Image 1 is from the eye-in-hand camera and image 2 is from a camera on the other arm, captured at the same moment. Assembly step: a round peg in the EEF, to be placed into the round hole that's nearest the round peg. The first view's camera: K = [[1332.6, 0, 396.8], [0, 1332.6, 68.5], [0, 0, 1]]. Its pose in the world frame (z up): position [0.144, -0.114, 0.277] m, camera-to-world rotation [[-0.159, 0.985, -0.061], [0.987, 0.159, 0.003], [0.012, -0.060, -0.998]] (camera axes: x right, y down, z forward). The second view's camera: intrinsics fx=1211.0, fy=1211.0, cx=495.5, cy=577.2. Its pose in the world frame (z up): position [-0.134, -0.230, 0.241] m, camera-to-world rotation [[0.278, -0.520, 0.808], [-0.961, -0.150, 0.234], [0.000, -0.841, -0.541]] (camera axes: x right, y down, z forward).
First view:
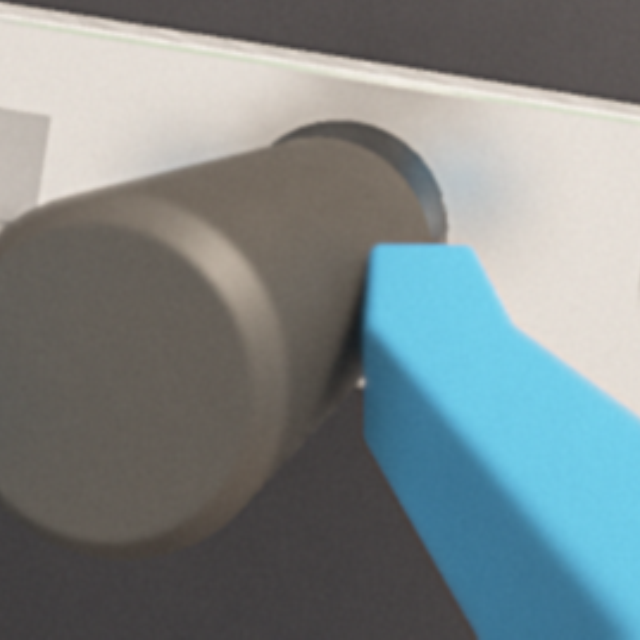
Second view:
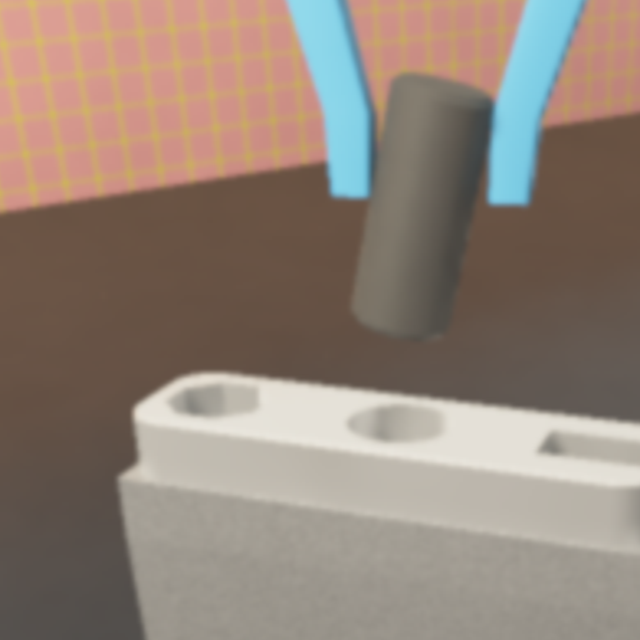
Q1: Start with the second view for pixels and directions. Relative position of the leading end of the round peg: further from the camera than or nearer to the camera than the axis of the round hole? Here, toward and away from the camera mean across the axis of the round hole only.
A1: Nearer
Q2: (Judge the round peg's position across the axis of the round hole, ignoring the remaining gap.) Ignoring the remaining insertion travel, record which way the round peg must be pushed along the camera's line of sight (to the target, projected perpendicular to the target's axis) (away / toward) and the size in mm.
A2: Away, 1 mm
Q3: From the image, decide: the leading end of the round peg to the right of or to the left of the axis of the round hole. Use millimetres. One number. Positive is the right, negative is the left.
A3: 0
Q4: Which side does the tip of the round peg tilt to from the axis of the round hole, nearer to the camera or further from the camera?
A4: Further
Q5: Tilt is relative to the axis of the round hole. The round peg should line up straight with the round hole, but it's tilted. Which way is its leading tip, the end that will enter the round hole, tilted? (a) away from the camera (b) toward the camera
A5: a
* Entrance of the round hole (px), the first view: [338, 228]
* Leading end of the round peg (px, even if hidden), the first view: [322, 250]
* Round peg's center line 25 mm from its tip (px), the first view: [256, 289]
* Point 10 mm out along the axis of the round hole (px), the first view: [335, 239]
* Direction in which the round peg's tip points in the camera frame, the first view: [0.20, -0.02, 0.98]
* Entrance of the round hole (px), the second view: [399, 422]
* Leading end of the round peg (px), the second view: [399, 324]
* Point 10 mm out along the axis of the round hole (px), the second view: [399, 389]
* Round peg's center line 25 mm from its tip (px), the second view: [417, 232]
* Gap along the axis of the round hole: 29 mm
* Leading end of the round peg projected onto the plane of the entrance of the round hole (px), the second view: [401, 424]
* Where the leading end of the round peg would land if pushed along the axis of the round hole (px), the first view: [334, 218]
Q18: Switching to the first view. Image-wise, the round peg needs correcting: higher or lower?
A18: Lower
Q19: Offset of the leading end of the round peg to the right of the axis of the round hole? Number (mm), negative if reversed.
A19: -1
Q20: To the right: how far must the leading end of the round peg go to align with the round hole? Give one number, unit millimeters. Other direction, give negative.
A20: +1
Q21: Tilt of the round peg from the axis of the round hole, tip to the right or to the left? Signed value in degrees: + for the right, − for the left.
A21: +12
